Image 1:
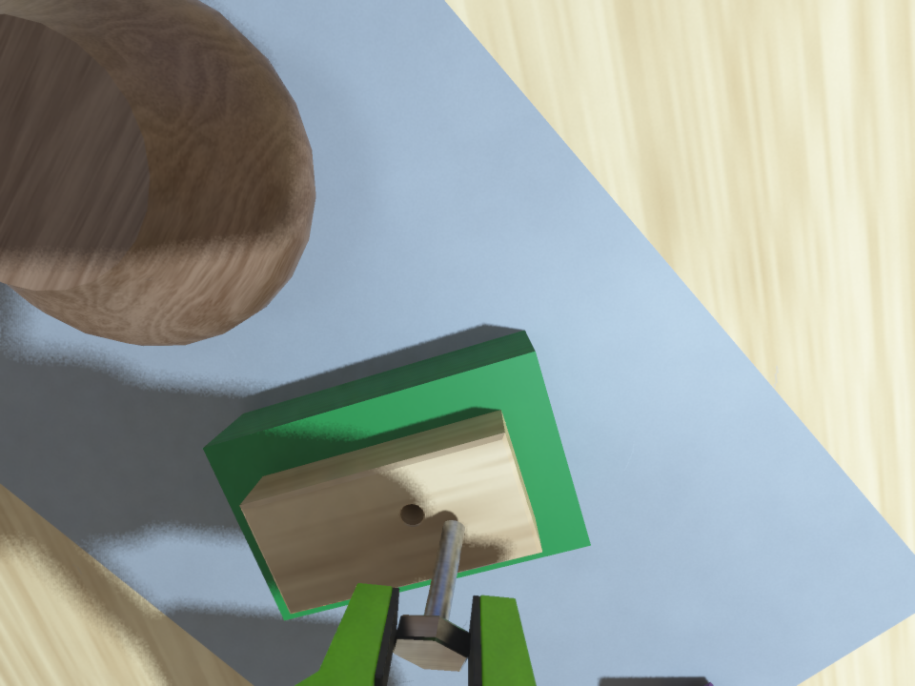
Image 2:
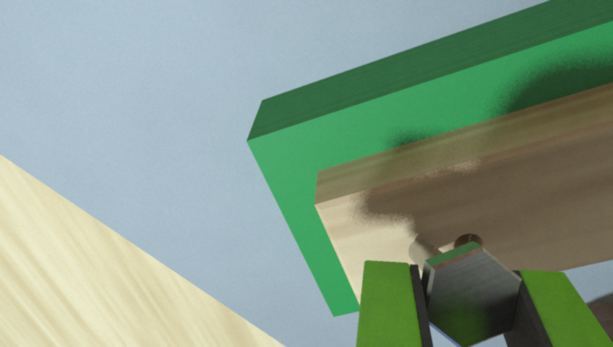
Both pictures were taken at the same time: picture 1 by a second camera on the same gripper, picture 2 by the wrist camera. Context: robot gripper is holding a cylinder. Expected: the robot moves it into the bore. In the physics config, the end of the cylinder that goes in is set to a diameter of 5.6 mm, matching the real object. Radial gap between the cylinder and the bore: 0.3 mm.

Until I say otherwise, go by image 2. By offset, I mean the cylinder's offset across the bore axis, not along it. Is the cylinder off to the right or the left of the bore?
It's off to the left.
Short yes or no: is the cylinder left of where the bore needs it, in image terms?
Yes
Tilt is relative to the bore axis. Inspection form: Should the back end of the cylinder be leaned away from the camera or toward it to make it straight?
The back end should be leaned 21° away from the camera.
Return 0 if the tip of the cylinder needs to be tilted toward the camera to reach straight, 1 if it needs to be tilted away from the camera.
0
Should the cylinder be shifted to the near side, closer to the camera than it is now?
No
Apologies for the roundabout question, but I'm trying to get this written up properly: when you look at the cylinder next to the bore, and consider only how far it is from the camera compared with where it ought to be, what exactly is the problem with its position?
It's too close to the camera
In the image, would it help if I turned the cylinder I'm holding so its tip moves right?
Yes
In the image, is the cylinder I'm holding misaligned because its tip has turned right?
No
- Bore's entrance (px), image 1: (412, 515)
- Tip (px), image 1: (454, 526)
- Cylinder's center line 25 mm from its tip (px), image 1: (433, 632)
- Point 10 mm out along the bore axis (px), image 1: (407, 540)
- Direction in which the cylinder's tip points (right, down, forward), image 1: [0.18, -0.61, 0.77]
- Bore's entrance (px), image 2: (468, 245)
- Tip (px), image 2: (420, 251)
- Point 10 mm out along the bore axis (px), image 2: (478, 275)
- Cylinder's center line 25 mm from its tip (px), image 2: (463, 290)
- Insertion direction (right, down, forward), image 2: [0.07, -0.51, 0.86]
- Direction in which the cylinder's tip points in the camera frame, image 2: [-0.06, -0.11, 0.99]
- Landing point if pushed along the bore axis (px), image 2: (419, 242)
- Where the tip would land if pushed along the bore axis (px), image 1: (454, 519)
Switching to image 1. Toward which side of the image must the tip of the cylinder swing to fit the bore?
Left
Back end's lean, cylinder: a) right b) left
b
